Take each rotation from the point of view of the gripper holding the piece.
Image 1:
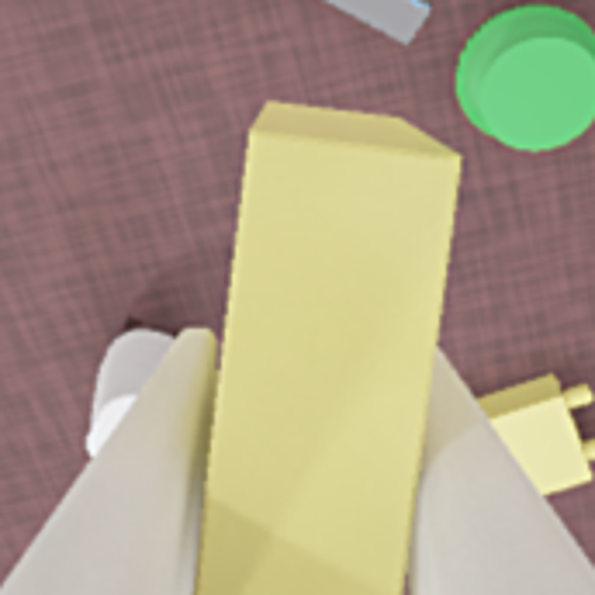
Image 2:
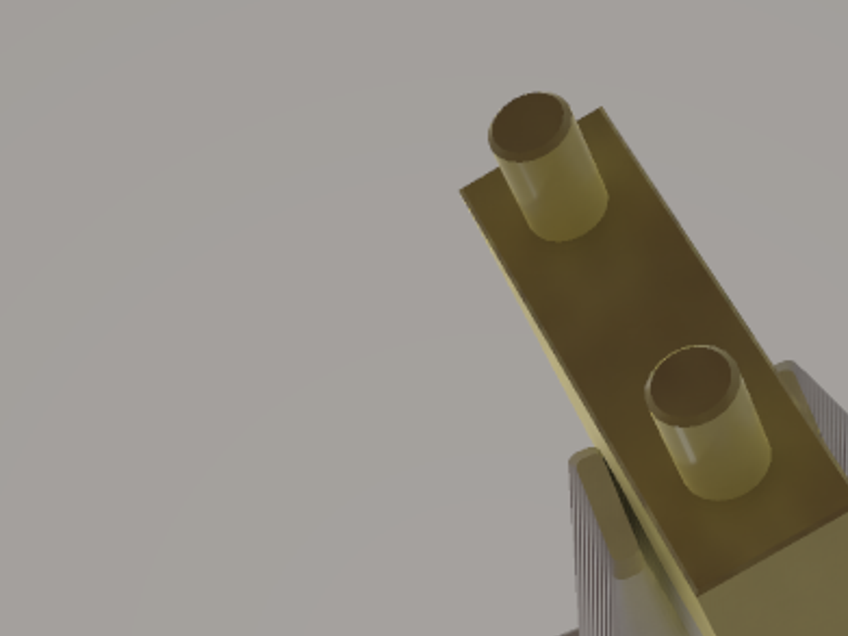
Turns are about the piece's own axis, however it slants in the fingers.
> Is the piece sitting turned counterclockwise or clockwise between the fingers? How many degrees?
Clockwise, 7°

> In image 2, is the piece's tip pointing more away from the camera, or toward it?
Toward

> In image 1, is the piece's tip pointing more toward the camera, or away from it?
Away
